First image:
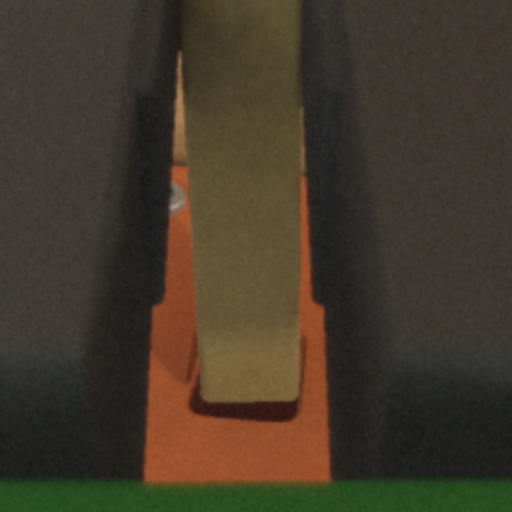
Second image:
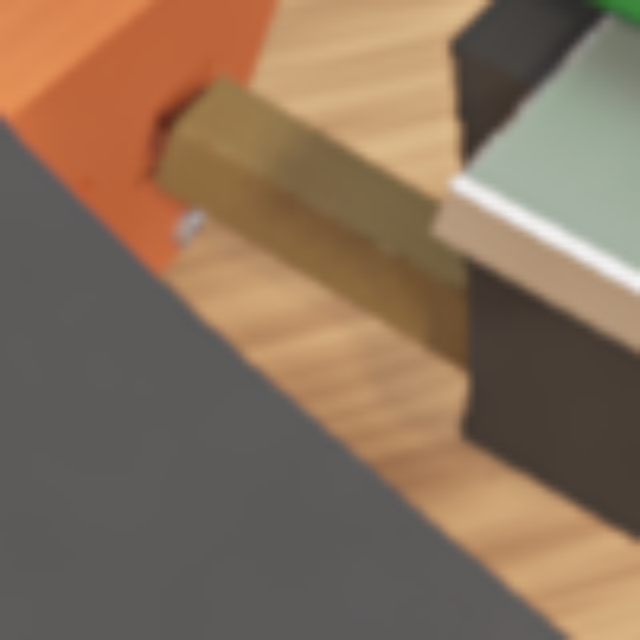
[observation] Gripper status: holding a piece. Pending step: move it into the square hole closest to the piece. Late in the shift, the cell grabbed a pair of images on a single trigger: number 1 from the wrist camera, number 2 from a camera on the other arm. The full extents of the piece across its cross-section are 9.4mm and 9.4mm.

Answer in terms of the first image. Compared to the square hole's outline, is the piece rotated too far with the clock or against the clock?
against
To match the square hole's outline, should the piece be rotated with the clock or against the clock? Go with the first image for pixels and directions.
with
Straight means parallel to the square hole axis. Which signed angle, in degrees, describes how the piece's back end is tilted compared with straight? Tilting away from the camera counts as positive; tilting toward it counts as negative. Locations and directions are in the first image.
+4°
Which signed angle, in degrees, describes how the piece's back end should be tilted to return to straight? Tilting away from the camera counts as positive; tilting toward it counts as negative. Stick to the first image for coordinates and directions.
-4°
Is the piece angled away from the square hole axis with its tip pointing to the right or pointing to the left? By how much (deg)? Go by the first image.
Right, 1°
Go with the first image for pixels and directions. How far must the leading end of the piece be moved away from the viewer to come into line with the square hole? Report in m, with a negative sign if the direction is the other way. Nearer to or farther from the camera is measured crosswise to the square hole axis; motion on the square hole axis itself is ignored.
0.0003
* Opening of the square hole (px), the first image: [246, 369]
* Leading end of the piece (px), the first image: [249, 361]
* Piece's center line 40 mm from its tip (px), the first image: [241, 34]
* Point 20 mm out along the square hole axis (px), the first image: [247, 235]
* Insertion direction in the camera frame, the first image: [-0.02, 0.76, 0.65]
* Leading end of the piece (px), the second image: [188, 130]
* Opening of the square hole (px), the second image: [175, 122]
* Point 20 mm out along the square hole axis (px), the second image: [355, 222]
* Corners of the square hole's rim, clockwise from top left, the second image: [159, 105], [218, 55], [190, 139], [133, 189]
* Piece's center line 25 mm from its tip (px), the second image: [415, 264]
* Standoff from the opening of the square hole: 0.0017 m
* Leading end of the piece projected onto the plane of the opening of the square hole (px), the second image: [174, 121]
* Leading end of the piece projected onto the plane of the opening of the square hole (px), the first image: [249, 371]
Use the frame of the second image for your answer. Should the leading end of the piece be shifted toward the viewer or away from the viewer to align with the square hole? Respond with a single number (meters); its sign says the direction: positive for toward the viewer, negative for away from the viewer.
-0.0005
